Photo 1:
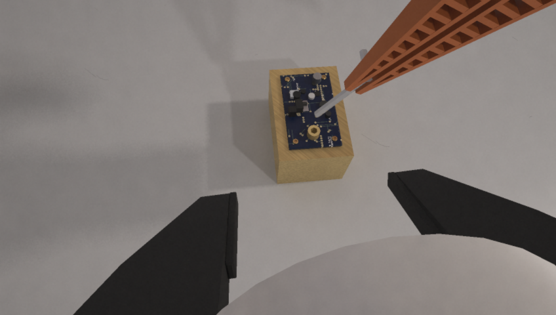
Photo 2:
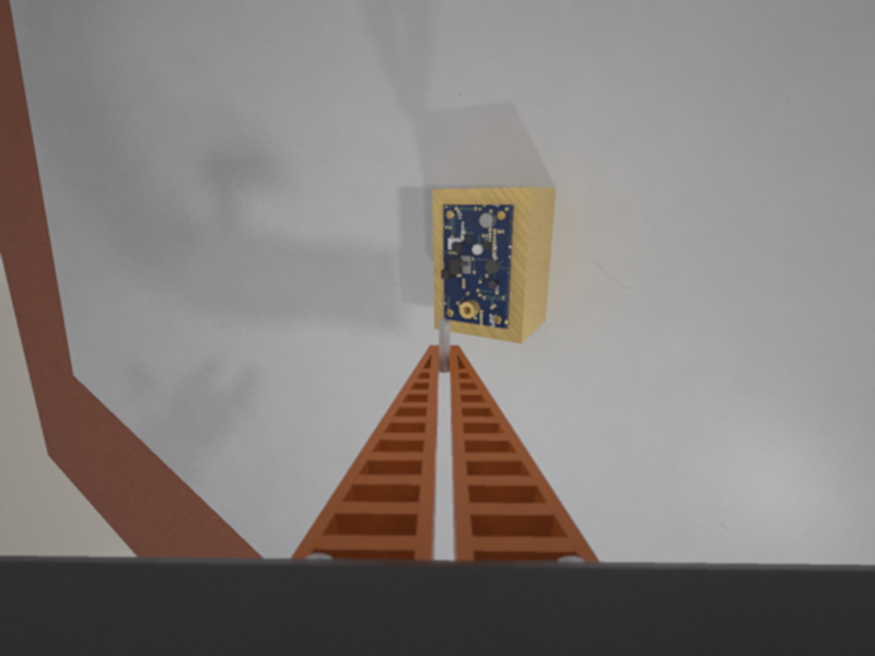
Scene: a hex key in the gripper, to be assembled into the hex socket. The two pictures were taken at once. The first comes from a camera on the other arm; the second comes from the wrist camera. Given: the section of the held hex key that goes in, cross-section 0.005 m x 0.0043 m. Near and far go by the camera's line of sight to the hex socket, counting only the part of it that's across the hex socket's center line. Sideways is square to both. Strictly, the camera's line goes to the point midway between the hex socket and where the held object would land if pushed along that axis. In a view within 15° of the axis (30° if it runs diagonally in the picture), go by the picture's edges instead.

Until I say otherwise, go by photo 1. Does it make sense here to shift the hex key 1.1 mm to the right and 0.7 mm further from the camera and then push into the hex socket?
No. Swing the hex key's back end 28° to the left and 8° nearer to the camera, pivoting on its tip. Then make that move, and slide it straight in.
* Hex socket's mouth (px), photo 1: (314, 130)
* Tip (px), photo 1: (316, 114)
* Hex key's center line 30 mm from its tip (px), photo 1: (344, 93)
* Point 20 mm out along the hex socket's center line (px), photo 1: (317, 117)
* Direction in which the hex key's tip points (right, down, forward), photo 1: [-0.51, 0.35, 0.78]
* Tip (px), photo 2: (444, 322)
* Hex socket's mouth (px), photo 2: (467, 310)
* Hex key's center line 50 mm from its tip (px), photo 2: (444, 363)
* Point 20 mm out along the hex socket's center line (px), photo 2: (450, 319)
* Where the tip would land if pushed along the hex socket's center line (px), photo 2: (465, 310)
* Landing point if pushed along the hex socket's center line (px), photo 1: (312, 131)
